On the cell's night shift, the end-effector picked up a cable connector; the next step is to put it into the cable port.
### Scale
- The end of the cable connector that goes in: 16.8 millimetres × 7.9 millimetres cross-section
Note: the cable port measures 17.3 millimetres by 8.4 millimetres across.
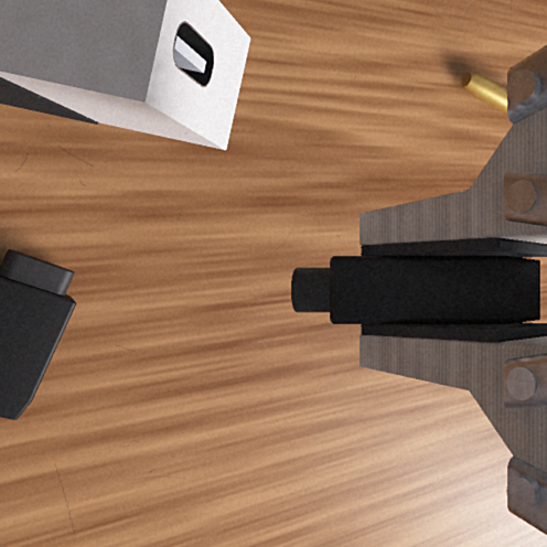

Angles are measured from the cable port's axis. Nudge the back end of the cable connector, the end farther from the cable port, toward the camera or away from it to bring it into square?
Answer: Toward the camera
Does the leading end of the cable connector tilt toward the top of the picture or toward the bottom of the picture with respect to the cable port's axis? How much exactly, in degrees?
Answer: 12.5° down
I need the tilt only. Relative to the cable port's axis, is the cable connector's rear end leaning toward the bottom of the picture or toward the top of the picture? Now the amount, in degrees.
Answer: 12.5° up
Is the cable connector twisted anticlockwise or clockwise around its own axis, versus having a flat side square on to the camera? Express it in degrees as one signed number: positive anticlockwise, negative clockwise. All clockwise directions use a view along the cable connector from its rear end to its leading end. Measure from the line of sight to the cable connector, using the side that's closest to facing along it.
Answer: 0.0
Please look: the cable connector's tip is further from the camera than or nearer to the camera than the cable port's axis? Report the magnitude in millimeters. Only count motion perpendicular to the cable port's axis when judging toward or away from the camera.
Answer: 13 mm nearer
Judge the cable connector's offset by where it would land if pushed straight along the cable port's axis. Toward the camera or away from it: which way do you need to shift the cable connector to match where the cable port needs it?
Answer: Away
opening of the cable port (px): (194, 56)
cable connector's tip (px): (303, 290)
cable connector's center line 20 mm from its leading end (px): (410, 290)
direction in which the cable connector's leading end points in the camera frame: [-1.00, 0.00, 0.04]
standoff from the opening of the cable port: 33 mm
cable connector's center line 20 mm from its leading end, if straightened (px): (407, 313)
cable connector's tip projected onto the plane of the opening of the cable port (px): (131, 251)
